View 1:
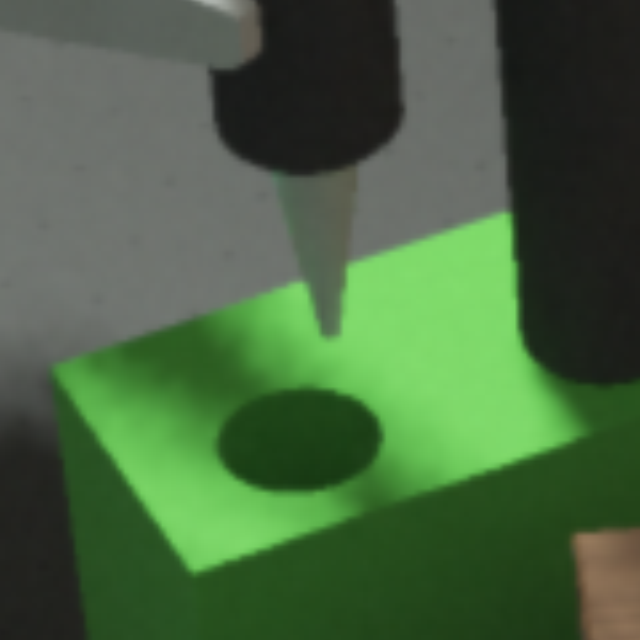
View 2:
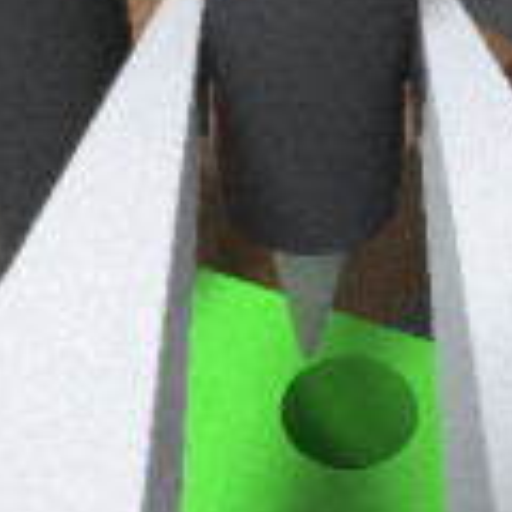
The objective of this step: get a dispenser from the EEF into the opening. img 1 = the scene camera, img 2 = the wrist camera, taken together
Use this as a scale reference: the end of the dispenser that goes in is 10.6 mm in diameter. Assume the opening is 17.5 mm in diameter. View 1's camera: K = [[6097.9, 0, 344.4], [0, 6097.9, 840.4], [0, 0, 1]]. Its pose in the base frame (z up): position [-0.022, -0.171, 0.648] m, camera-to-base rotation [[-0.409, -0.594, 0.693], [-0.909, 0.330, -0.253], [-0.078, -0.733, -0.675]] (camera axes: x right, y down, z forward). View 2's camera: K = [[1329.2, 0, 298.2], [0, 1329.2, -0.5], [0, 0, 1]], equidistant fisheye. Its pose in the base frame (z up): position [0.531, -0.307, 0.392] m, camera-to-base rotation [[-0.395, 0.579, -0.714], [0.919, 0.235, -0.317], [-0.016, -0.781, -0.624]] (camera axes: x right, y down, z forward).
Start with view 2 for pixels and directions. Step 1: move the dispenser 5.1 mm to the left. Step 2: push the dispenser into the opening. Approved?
No. That move goes the wrong way. Shift the dispenser 5.1 mm to the right. Then guide it straight in.
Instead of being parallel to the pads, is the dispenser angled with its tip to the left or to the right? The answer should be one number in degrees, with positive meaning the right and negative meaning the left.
0
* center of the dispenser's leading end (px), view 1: (330, 333)
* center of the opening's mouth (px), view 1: (299, 440)
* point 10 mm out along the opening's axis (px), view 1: (291, 364)
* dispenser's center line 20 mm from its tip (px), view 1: (315, 179)
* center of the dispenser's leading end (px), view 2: (308, 352)
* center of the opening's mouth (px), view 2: (349, 410)
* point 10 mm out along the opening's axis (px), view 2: (350, 365)
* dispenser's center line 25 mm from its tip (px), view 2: (309, 209)
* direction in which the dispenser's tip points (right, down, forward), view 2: [0.00, 0.79, 0.61]
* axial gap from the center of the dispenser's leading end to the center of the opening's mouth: 11.4 mm
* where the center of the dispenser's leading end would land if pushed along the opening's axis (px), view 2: (309, 404)
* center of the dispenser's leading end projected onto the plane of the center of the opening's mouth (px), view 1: (339, 419)
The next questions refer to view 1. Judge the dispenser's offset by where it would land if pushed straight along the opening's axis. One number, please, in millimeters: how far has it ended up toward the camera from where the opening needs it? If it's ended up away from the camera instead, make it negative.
-2.7 mm
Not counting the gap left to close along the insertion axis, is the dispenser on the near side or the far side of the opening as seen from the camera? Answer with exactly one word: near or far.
far
